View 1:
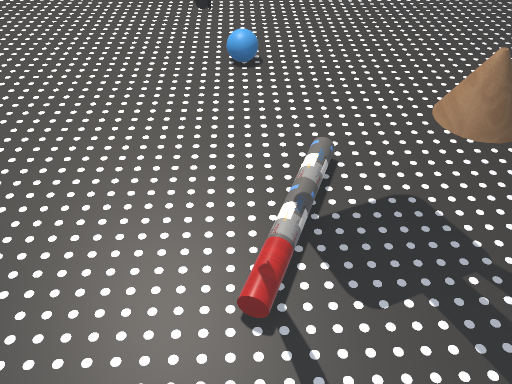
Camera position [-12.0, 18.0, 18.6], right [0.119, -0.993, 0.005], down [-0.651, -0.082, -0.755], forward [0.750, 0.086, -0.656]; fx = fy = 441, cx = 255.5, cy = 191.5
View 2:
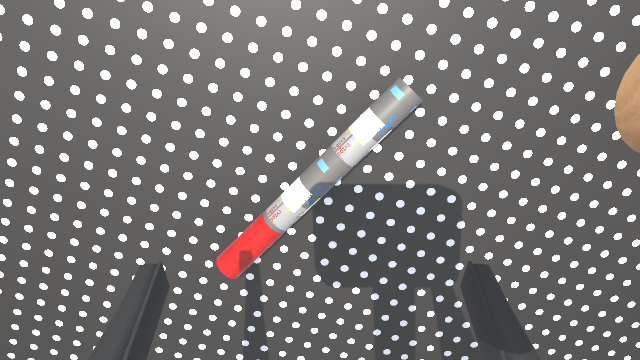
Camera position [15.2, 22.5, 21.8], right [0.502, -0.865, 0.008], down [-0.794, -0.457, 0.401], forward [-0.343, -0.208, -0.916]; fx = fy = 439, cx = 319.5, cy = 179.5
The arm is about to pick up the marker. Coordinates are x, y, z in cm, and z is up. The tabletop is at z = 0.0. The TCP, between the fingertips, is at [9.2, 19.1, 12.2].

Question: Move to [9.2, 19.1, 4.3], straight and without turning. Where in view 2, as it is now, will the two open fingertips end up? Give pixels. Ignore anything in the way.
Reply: [224, 162] and [406, 163]

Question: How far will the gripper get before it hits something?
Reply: All the way

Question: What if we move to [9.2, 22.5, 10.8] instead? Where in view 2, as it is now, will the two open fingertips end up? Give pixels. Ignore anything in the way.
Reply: [66, 190] and [349, 191]

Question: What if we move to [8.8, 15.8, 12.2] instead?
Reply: [270, 332] and [547, 332]

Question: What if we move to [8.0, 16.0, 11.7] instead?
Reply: [252, 333] and [513, 333]

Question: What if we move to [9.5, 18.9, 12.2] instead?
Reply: [176, 268] and [476, 268]

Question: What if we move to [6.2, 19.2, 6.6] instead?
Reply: [178, 244] and [371, 244]

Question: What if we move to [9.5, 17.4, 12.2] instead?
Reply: [229, 293] and [519, 292]

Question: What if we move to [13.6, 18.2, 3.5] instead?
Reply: [292, 80] and [480, 81]
